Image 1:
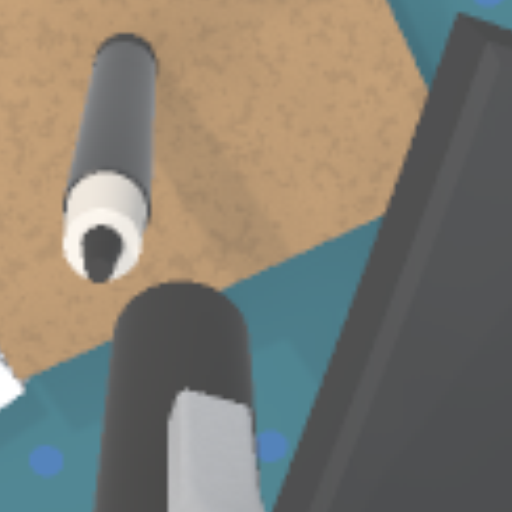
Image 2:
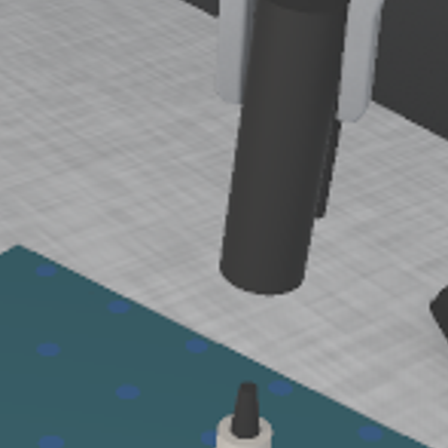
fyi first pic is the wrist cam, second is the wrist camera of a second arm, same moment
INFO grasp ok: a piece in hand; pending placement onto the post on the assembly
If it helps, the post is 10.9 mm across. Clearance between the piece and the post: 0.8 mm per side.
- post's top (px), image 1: (98, 271)
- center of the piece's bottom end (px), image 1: (180, 341)
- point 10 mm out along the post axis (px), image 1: (95, 300)
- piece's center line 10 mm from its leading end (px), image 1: (180, 384)
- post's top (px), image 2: (248, 387)
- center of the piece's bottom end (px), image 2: (261, 272)
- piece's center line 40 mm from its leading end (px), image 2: (295, 62)
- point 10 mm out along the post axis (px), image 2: (251, 340)
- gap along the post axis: 17.8 mm
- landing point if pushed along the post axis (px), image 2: (255, 355)
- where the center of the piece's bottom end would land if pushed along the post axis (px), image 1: (179, 284)
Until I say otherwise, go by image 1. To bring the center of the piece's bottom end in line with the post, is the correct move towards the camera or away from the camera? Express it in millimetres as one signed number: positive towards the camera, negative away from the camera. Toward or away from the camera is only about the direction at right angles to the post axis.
1.3
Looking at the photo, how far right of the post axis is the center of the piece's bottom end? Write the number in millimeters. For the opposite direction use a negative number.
9.9
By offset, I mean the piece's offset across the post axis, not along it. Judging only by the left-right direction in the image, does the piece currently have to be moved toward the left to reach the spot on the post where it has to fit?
Yes
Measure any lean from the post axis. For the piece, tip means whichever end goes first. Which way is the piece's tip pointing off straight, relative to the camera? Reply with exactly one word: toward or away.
toward
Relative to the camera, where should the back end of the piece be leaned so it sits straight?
Toward the camera
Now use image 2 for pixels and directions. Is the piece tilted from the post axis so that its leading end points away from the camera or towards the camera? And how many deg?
away, 1°
